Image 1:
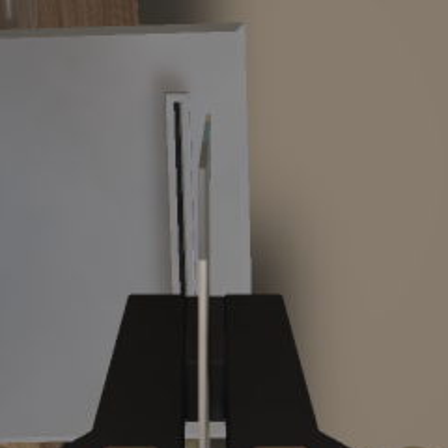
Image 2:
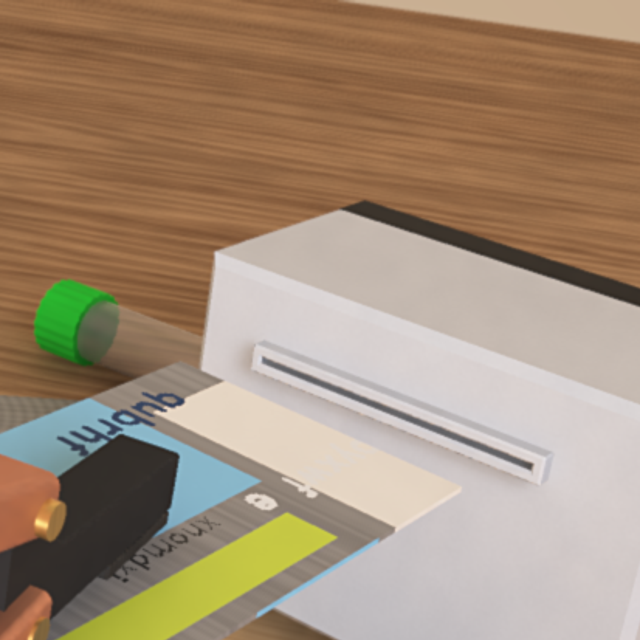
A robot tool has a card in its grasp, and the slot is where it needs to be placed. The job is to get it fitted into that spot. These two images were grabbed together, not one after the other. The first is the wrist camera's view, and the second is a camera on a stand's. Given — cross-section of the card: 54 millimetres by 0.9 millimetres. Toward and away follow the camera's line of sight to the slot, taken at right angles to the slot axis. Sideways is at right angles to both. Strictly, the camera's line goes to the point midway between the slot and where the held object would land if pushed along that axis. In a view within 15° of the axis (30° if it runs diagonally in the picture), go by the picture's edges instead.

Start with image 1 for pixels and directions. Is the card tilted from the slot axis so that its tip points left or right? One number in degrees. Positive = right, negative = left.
0
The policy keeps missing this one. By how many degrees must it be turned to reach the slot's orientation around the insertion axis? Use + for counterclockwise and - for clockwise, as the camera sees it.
2°
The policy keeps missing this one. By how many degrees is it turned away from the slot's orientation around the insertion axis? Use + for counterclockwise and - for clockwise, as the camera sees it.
-2°
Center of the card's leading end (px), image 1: [208, 254]
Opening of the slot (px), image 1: [180, 227]
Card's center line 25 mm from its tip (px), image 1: [207, 283]
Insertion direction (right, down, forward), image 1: [0.01, -0.12, 0.99]
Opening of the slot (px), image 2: [388, 411]
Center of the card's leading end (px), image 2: [313, 422]
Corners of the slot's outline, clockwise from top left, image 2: [265, 359], [525, 462], [524, 469], [264, 365]
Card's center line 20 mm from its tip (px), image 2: [241, 458]
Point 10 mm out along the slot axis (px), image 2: [357, 427]
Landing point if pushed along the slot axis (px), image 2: [398, 380]
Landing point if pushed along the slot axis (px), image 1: [209, 230]
